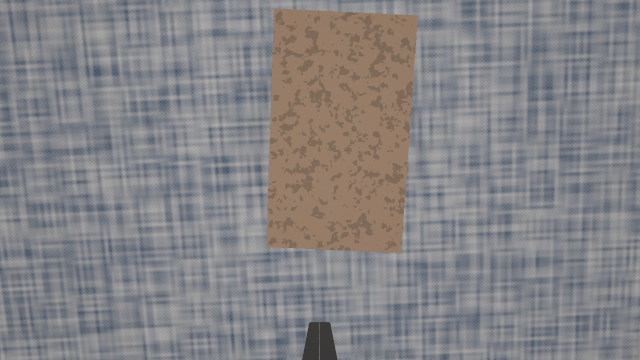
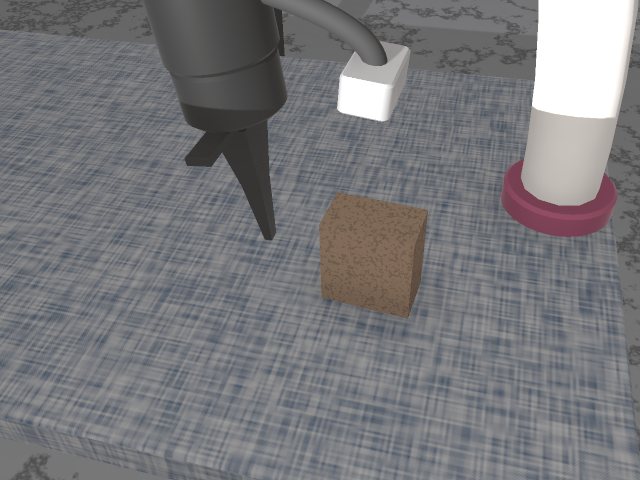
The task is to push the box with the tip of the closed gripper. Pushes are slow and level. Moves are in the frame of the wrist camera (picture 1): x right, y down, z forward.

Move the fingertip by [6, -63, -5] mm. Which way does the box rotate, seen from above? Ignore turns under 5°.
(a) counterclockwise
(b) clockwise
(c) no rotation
c
